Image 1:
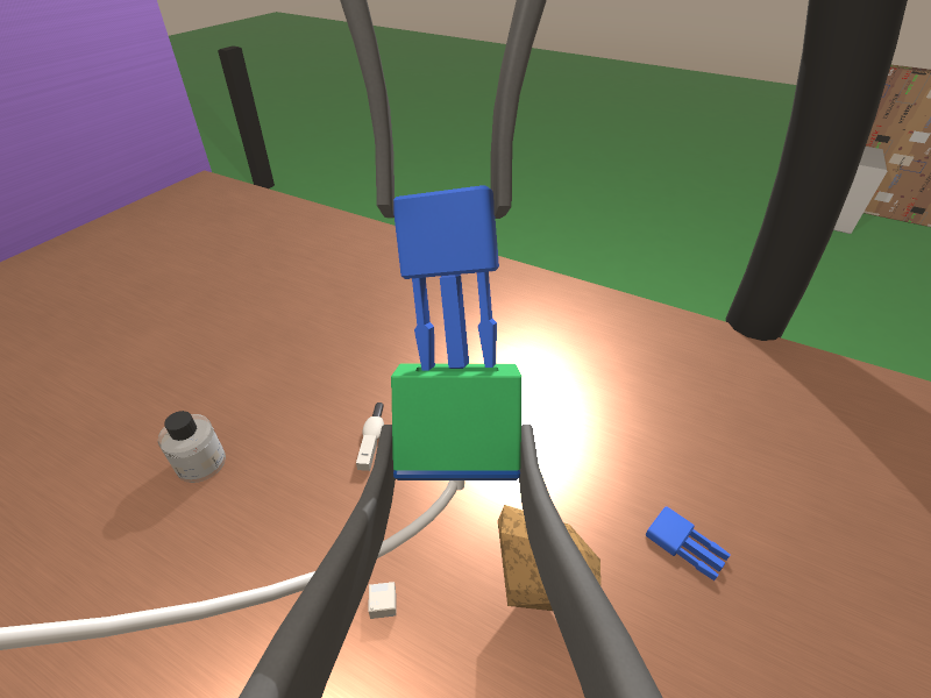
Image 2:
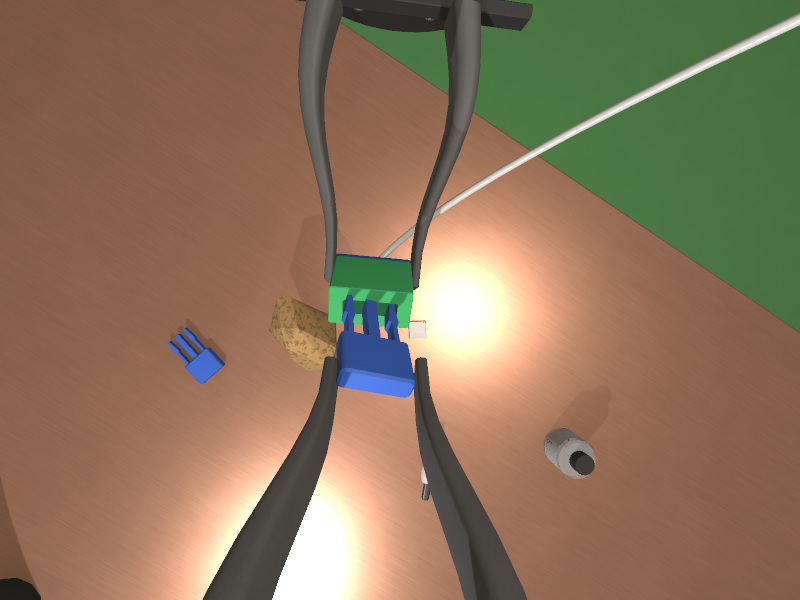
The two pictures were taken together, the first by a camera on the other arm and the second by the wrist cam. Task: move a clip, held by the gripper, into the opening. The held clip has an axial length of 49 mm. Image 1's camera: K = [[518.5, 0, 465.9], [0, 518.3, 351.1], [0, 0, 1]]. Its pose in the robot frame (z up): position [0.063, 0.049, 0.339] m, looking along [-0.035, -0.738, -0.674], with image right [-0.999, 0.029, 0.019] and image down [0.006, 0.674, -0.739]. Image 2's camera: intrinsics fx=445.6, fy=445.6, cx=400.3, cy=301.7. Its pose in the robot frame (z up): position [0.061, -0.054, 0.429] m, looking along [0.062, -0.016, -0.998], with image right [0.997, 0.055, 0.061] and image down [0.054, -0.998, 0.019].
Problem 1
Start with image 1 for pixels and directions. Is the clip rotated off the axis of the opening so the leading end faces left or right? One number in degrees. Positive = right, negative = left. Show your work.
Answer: Leading end at [459, 366]
30 mm back along its center line: [449, 263]
If it were straight, that would be at [459, 262]
The difference has a component of 9.9 px left
At about 3.55 px/mm, that's 9.9 / 3.55 = 2.8 mm
Its back end leans asin(2.8 / 30) = 5° that way, so its leading end points right
=> 5
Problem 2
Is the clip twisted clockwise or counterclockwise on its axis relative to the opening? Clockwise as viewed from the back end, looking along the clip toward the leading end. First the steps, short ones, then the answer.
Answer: Across its leading end, its midline runs from [424, 368] to [494, 365]
Matched to the opening, that would run from [423, 370] to [495, 363]
So it's rolled about 13° clockwise
=> clockwise
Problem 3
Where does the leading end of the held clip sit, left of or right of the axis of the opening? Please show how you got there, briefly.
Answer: Leading end at [459, 366], opening at [457, 369]
Gap along the axis ≈ 1.2 mm
Pushed straight in, it lands at [459, 370]
Its miss has a component of 2.1 px right
Scale that way ≈ 3.4 px/mm
Offset = 2.1 / 3.4 = 0.6 mm
=> right
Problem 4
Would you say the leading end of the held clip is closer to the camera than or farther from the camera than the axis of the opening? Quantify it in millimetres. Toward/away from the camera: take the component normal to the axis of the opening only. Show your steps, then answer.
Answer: Image 1: leading end at [459, 366], opening at [457, 369]
Image 2: leading end at [368, 305], opening at [370, 308]
Let g be the gap along the axis, d the offset away from image 1's camera, and s the offset to the right in image 1
s ≈ 0.6 mm
In image 1 it looks 0.7 mm out along the axis: 0.98 g + 0.2 d = 0.7
In image 2 it looks -1.3 mm out along the axis: 0.57 g + 0.82 d - 0.01 s = -1.3
Solving: g = 1.2 mm, d = -2.4 mm
=> 2.4 mm closer
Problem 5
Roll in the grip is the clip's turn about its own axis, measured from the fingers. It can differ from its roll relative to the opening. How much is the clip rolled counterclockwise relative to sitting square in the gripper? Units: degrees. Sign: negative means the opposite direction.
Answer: -18
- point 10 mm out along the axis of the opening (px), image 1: [457, 335]
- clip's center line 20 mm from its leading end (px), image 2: [371, 333]
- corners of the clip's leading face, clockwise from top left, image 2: [347, 294], [393, 304], [389, 315], [343, 305]
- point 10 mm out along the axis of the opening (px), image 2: [369, 321]
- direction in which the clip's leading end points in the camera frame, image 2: [-0.11, -0.56, 0.82]
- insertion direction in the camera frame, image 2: [-0.02, -0.56, 0.83]
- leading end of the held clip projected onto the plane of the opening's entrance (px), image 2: [368, 303]
